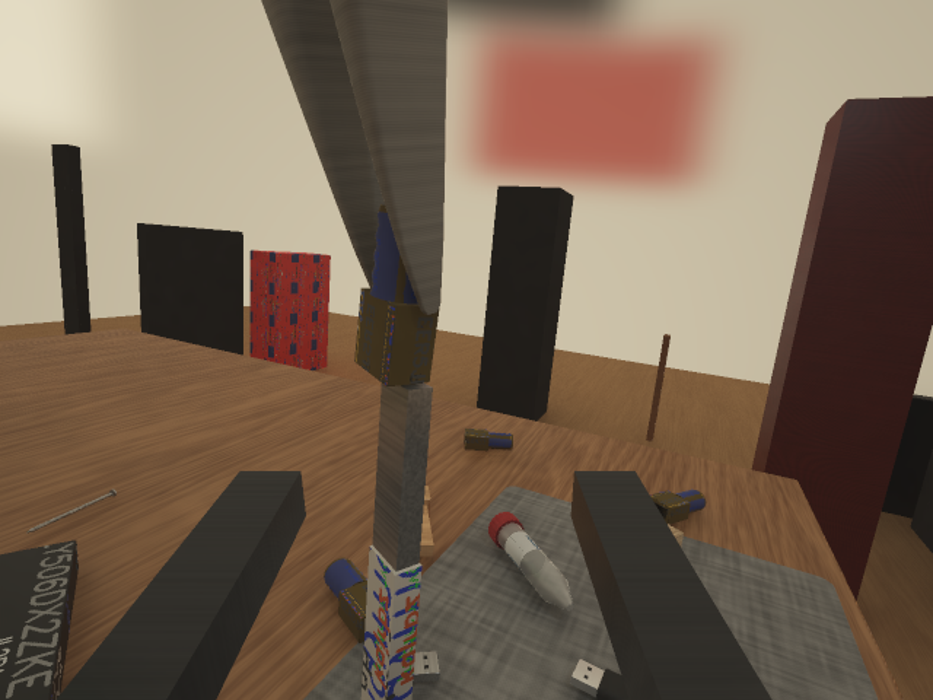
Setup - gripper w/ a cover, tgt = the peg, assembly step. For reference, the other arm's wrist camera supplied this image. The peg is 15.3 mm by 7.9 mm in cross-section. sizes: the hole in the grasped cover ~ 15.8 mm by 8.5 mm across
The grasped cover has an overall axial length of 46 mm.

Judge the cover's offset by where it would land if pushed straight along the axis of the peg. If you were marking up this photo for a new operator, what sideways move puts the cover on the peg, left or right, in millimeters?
Right, 4.7 mm

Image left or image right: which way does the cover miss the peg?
Image left

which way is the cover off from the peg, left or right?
left

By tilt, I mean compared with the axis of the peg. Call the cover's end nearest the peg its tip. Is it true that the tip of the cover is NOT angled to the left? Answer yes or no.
no

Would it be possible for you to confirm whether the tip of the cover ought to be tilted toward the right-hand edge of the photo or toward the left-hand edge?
It ought to be tilted toward the right-hand edge.

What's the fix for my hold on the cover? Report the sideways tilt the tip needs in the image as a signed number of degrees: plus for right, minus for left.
3°

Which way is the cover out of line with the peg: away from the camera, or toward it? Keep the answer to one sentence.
It is out of line away from the camera.

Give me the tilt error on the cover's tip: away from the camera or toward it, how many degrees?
Away from the camera, 5°
